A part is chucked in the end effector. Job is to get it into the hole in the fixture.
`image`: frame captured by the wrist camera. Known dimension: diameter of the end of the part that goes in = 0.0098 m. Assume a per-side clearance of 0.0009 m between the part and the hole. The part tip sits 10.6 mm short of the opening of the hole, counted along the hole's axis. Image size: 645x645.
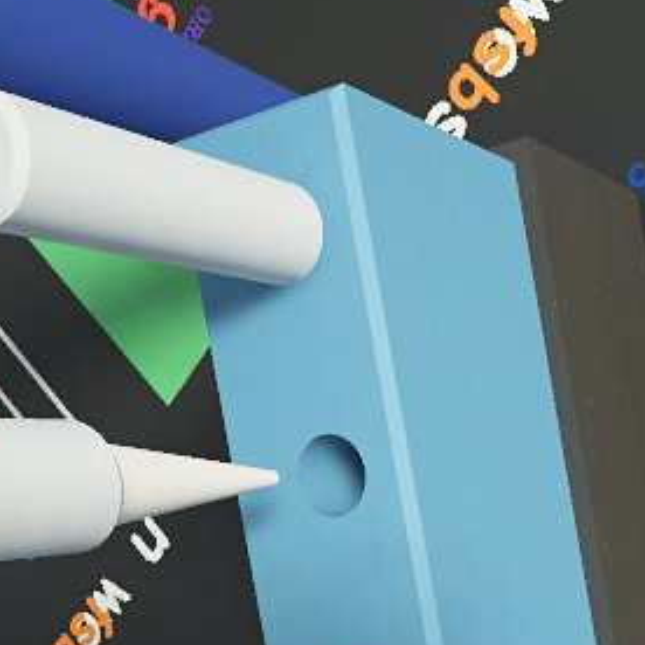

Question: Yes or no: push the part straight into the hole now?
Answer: Yes. It's lined up and straight, so slide it straight in.
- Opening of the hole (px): [331, 475]
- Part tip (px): [272, 478]
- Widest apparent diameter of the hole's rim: 84 px
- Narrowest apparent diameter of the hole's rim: 67 px
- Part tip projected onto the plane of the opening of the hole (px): [332, 475]
